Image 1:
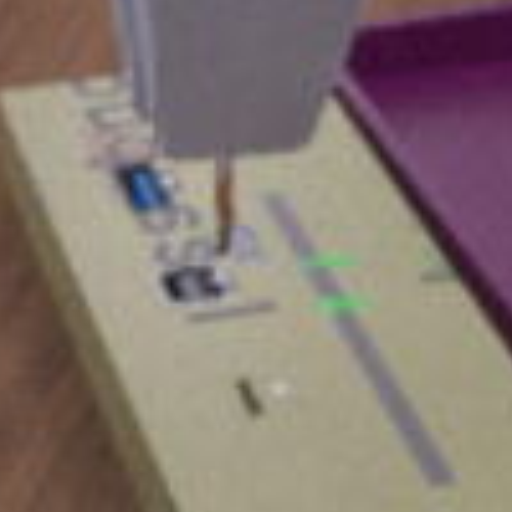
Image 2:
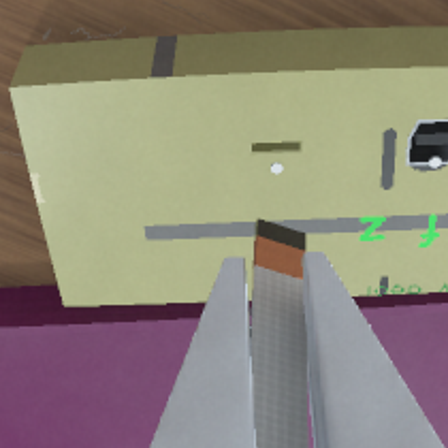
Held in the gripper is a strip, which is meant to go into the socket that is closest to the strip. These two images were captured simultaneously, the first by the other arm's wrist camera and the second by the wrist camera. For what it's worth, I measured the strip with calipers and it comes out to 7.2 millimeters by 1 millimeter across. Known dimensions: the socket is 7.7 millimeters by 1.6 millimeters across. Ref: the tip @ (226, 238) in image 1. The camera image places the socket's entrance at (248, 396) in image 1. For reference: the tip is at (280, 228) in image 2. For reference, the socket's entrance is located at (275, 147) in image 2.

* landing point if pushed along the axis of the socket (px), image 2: (276, 133)

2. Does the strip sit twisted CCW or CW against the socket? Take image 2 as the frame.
It sits twisted 23.1° CW.

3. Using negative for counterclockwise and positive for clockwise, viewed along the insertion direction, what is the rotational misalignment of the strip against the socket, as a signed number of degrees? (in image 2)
+23.1°
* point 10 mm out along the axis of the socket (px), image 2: (277, 186)
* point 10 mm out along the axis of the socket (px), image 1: (249, 329)

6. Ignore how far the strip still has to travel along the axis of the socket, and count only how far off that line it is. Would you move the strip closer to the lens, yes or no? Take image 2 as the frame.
No

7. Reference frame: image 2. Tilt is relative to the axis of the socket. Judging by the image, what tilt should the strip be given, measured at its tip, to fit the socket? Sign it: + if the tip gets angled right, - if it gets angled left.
-2.3°

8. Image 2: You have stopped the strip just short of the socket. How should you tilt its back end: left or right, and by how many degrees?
Right, 2.3°
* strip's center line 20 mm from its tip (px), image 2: (278, 327)

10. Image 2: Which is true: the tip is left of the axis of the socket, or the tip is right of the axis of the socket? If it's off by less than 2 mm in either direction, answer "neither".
neither
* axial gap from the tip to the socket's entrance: 23.2 mm

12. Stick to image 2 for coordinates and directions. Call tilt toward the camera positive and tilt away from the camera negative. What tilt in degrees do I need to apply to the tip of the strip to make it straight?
+3.6°

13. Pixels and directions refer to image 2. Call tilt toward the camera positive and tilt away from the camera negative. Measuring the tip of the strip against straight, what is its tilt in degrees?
-3.6°
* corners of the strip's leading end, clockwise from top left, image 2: (258, 218), (305, 233), (303, 238), (255, 223)

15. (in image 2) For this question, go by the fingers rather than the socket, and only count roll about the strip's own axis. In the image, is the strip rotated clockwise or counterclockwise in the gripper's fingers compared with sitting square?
clockwise

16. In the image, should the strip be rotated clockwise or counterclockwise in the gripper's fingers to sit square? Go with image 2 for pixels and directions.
counterclockwise
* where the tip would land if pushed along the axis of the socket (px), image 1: (226, 399)
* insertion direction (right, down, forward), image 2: [-0.01, -0.66, 0.75]

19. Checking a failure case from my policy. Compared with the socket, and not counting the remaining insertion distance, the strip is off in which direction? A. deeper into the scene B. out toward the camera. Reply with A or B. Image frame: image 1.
B

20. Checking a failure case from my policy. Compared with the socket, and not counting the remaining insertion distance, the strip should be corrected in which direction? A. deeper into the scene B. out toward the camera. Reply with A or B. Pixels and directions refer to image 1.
A

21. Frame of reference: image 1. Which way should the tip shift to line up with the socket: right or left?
right

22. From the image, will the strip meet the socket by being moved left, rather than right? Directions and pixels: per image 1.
No
